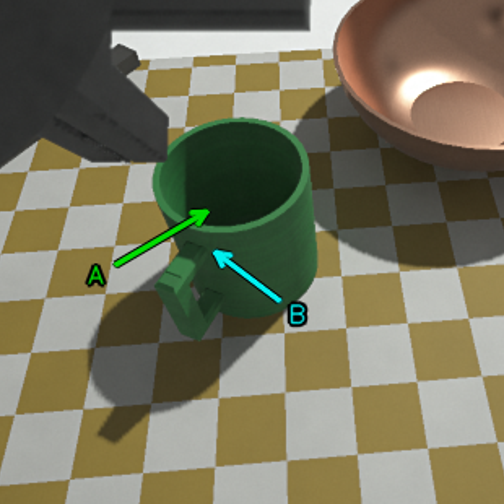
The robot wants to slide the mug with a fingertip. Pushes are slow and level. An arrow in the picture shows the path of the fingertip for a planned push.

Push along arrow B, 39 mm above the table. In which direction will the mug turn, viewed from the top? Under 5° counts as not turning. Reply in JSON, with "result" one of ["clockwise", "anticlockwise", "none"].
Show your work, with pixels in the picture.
The push goes from [278, 300] to [215, 252].
In the picture, it goes mostly left.
The center of mass is at [241, 236]. Projected to the push's height, it's at [240, 232].
The push's line passes below the center of mass.
Pushing left, below the center of mass, turns it clockwise.
Answer: {"result": "clockwise"}
